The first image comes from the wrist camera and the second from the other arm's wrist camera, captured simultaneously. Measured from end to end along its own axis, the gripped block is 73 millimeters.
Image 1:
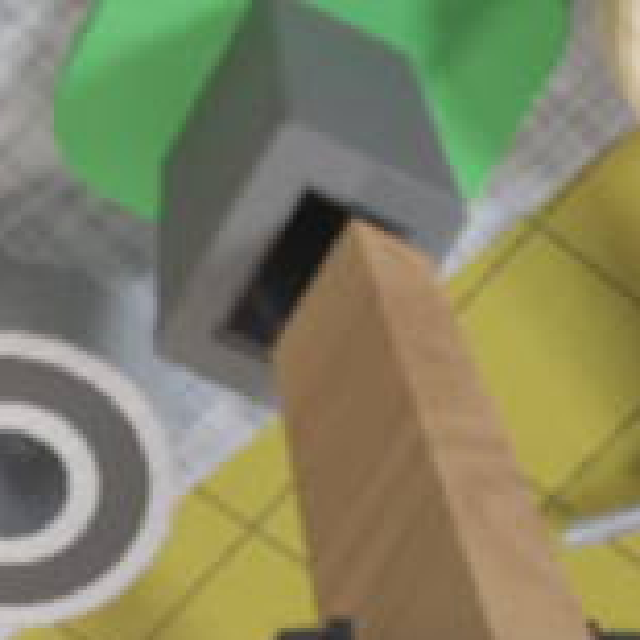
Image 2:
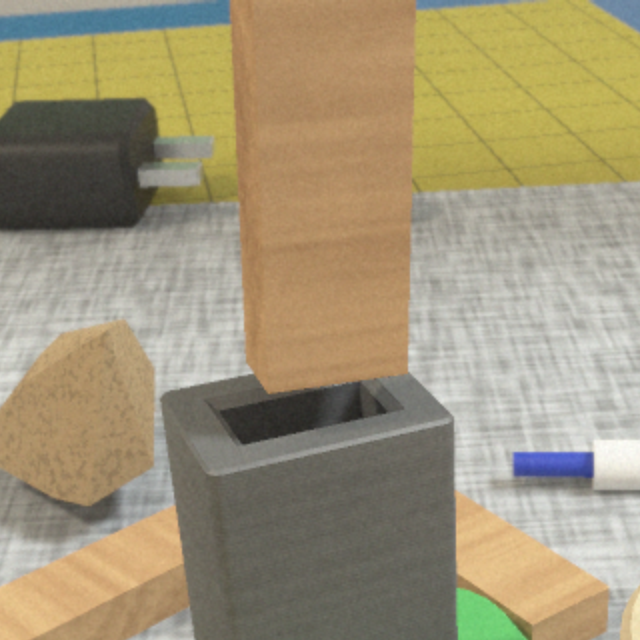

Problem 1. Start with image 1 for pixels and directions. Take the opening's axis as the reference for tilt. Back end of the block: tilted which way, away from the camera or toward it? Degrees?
Toward the camera, 2°

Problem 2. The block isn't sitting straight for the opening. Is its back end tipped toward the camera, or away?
Toward

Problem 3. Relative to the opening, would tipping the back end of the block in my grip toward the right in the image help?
No

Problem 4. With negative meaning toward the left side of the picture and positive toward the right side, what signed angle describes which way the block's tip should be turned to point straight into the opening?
+2°

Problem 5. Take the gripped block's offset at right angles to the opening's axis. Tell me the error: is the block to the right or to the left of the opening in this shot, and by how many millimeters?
To the right, 3 millimeters

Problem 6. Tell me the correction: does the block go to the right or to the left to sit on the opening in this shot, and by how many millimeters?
To the left, 3 millimeters
